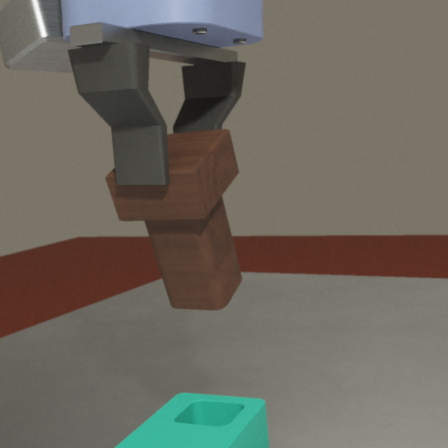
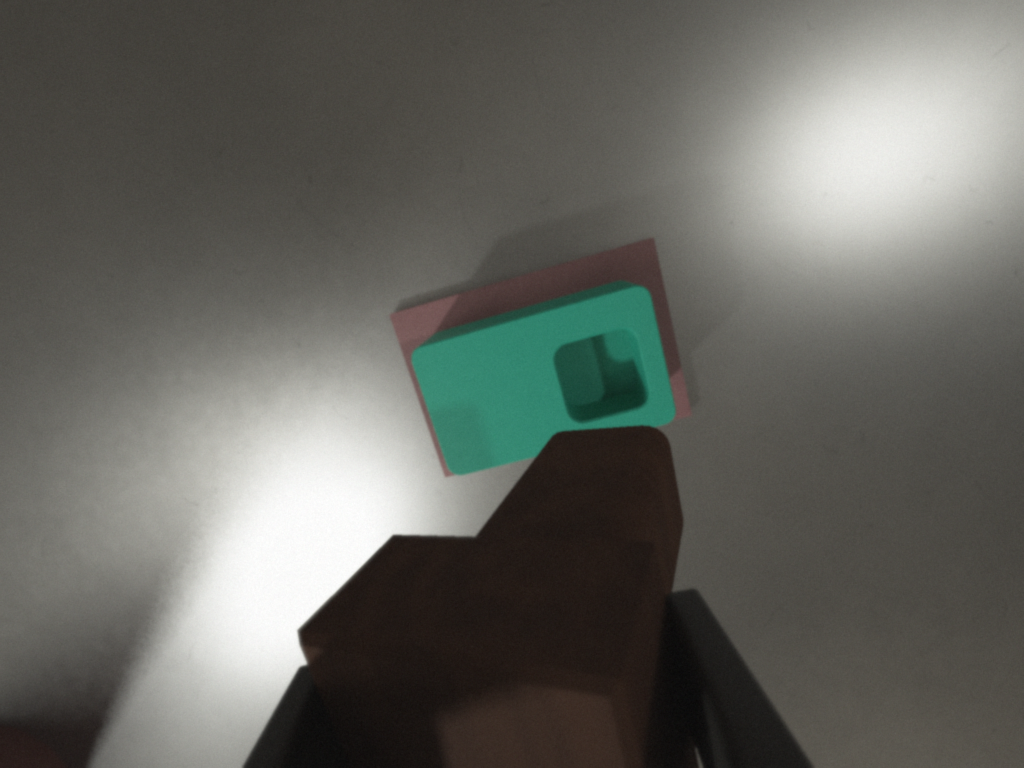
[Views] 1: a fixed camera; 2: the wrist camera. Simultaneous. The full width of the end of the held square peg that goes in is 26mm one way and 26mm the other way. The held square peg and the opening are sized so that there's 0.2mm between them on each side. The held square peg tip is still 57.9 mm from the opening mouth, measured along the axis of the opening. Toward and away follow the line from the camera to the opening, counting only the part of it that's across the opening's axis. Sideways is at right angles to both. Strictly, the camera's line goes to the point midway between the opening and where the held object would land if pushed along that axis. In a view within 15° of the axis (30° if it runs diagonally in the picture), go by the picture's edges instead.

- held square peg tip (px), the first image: [206, 291]
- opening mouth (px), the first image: [209, 412]
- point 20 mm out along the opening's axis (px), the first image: [205, 369]
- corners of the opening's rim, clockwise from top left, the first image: [170, 421], [194, 398], [246, 403], [225, 426]
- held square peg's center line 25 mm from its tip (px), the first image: [192, 240]
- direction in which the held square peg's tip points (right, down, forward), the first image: [0.26, 0.83, 0.49]
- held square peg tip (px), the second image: [613, 484]
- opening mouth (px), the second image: [602, 376]
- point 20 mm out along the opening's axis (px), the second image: [611, 393]
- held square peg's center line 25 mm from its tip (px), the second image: [581, 558]
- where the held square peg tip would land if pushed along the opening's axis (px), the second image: [585, 405]
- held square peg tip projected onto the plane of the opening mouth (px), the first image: [219, 420]
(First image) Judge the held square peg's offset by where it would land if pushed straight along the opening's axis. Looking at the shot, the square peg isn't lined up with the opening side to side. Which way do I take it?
Left
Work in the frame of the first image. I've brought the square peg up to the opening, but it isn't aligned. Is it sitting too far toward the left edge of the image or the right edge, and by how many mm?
The right edge, 4.1 mm
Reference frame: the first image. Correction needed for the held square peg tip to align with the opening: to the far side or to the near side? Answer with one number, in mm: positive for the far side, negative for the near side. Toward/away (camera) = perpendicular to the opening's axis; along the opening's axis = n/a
9.9
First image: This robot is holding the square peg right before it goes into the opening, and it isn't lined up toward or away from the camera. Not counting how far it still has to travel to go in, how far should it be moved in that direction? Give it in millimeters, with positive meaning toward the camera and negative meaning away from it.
-9.9 mm
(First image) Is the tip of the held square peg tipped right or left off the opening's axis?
right
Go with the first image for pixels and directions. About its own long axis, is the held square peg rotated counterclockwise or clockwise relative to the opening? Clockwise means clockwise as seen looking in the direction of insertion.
clockwise
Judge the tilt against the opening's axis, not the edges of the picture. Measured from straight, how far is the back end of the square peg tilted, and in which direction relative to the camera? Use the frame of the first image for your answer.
20°, toward the camera
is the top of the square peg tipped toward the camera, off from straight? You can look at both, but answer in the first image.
yes
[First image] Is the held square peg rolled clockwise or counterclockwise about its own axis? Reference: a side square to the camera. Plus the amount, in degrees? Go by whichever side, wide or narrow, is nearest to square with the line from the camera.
31° clockwise
